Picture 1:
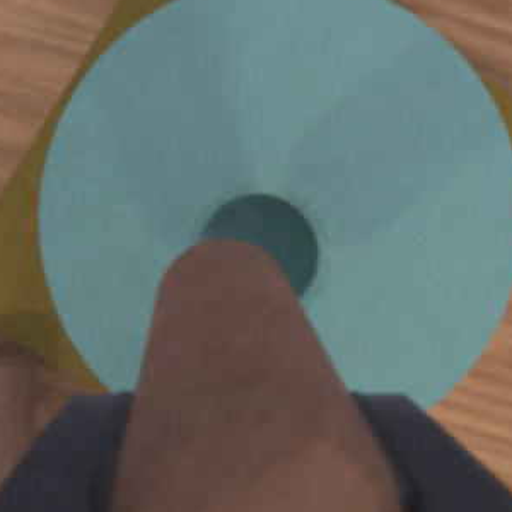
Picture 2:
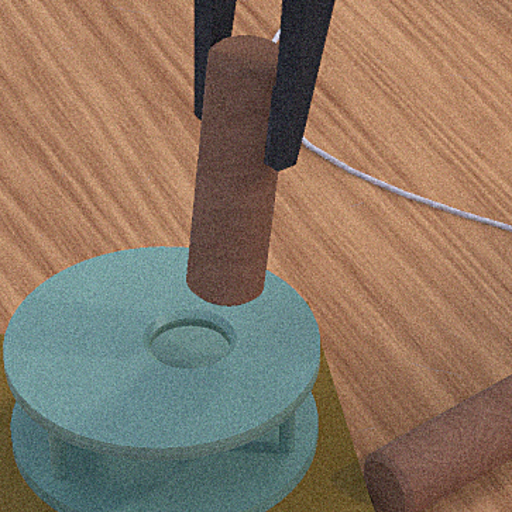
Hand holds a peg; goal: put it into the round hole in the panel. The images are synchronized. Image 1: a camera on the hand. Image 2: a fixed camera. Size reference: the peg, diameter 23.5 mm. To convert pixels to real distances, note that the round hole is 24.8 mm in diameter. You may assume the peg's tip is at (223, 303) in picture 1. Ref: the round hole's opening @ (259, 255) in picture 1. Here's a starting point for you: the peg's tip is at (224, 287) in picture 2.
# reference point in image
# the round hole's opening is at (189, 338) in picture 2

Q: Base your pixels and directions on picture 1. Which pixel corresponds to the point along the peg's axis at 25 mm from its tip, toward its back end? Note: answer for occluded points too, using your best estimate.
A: (229, 343)
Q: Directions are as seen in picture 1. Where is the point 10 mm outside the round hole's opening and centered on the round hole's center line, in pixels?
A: (264, 258)
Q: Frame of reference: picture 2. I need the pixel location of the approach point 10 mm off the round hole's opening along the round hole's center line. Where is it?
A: (189, 313)
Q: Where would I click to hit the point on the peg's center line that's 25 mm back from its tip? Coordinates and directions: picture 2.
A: (232, 217)
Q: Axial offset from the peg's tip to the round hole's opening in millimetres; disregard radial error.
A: 21.2 mm
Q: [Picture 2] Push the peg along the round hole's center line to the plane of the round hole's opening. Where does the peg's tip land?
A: (225, 341)
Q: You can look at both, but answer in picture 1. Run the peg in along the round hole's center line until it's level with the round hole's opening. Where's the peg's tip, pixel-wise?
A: (218, 290)
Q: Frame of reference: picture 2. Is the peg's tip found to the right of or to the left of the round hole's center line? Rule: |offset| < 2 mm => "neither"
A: right
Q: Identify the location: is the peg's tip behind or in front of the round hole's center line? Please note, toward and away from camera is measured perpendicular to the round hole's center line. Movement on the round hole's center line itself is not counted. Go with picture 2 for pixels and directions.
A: in front
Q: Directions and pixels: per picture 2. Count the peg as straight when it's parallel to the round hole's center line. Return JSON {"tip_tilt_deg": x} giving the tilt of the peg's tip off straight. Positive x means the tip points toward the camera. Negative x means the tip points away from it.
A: {"tip_tilt_deg": 3}
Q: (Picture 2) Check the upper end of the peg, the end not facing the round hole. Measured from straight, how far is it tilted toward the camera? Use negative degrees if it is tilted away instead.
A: -3°
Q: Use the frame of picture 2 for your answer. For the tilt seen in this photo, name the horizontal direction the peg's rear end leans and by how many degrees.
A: Right, 6°
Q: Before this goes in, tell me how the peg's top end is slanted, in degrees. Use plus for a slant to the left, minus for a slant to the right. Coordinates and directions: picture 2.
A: -6°
